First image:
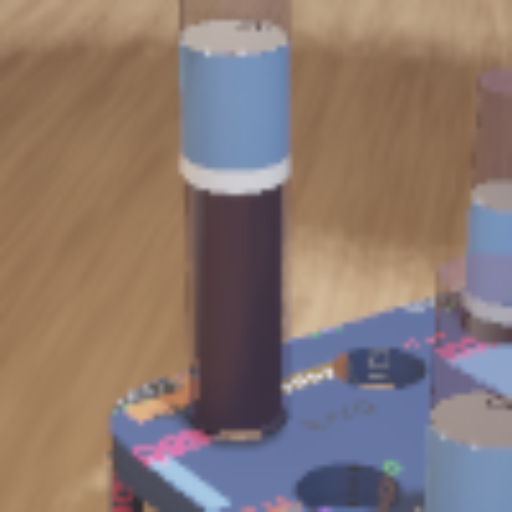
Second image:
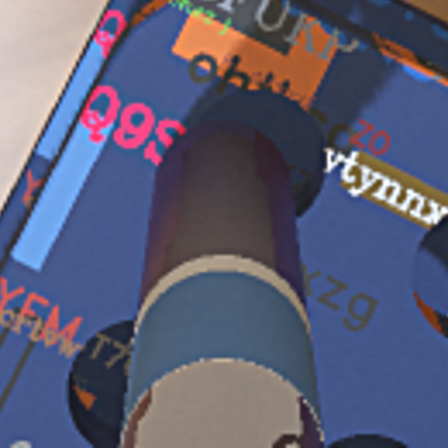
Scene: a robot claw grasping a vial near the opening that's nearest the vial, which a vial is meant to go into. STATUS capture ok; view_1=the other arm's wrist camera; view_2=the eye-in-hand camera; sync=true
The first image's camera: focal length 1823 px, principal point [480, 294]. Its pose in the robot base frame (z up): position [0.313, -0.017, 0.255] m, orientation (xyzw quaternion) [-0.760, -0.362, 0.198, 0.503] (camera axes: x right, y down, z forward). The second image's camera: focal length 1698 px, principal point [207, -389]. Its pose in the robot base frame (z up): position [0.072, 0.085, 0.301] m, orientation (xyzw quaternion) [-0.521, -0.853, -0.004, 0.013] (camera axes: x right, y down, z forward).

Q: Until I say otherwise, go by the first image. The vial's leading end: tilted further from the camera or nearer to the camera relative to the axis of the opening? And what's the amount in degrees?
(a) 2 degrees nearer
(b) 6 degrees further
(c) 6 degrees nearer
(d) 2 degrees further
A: d

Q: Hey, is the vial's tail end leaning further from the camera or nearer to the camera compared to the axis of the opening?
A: nearer

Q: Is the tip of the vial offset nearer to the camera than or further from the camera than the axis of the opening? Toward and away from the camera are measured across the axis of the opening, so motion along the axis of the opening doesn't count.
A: nearer

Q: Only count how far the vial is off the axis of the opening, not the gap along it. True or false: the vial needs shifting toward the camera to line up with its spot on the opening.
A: False

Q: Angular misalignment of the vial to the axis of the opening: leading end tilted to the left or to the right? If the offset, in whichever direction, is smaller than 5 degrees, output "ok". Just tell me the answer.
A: ok
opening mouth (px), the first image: [238, 414]
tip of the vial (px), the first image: [239, 417]
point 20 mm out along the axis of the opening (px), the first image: [239, 291]
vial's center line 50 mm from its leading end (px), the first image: [234, 91]
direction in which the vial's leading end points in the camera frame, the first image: [-0.05, 0.89, 0.45]
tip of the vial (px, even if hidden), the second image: [222, 186]
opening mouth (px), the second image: [255, 161]
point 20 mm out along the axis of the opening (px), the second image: [267, 230]
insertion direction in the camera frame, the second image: [-0.03, 0.01, 1.00]
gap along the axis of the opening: 1.8 mm
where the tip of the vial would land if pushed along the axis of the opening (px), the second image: [222, 180]
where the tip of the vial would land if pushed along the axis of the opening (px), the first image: [239, 427]
